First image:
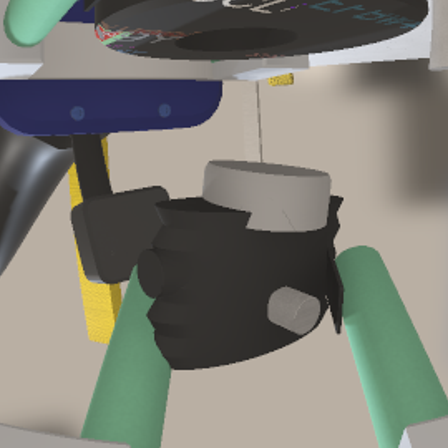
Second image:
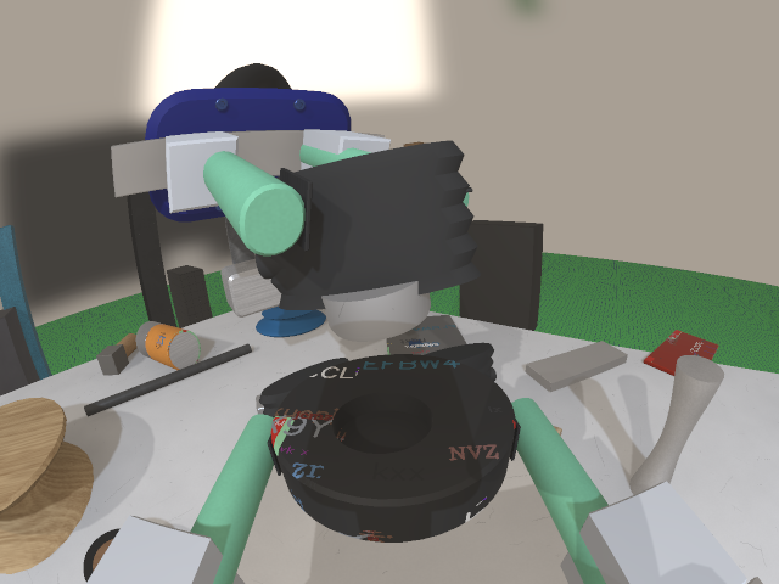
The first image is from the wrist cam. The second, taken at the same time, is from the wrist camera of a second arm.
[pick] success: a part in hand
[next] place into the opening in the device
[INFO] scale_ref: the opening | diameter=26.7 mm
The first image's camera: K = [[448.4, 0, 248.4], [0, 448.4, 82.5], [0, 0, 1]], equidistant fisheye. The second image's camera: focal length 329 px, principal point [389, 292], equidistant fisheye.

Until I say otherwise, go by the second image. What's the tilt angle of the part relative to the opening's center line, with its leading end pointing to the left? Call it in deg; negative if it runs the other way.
-8
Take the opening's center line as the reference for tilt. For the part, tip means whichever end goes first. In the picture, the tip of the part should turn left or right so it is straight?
left
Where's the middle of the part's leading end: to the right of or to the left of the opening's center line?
Right
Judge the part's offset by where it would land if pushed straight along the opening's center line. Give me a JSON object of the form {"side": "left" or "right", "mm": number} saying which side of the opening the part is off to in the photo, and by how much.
{"side": "right", "mm": 1.6}
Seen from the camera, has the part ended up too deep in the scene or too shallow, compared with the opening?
Too deep
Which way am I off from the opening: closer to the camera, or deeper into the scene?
Deeper into the scene.
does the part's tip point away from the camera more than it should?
yes
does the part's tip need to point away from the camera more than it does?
no
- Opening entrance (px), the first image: [236, 40]
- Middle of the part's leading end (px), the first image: [268, 167]
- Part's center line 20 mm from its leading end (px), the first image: [258, 263]
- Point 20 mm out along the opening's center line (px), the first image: [242, 135]
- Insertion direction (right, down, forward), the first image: [-0.06, -0.99, 0.08]
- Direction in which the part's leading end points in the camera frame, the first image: [0.11, -0.99, 0.10]
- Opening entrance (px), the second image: [382, 419]
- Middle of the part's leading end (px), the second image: [380, 315]
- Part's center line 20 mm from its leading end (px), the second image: [362, 237]
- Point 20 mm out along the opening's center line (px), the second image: [376, 352]
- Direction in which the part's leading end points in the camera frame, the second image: [0.19, 0.91, 0.36]
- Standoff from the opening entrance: 26.7 mm
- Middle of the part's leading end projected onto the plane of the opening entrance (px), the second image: [386, 405]
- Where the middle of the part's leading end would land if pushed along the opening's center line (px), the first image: [260, 35]
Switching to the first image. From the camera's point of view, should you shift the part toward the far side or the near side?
The far side
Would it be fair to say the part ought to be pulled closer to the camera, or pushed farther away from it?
pushed
